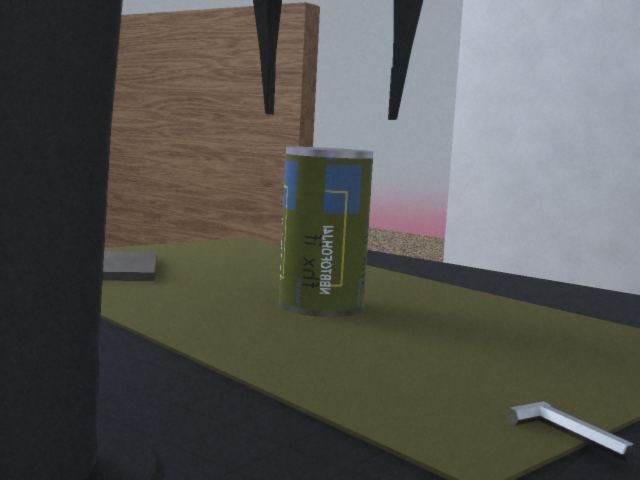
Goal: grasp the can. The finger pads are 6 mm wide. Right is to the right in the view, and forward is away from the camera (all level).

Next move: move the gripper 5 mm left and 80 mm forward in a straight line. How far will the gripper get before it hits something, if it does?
All the way
